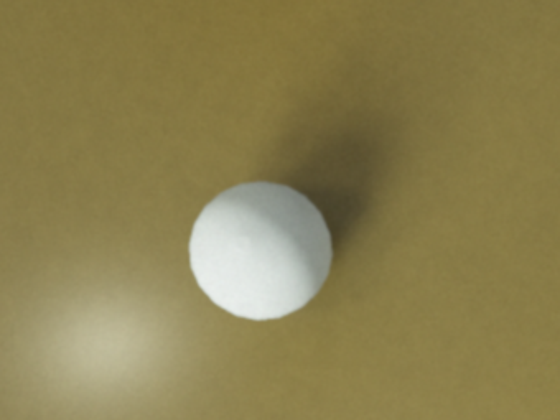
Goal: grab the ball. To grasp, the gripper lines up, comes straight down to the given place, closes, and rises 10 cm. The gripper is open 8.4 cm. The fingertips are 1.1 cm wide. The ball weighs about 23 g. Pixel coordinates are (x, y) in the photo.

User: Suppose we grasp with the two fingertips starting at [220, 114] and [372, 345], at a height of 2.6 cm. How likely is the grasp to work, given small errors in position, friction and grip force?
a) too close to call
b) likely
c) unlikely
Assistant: a
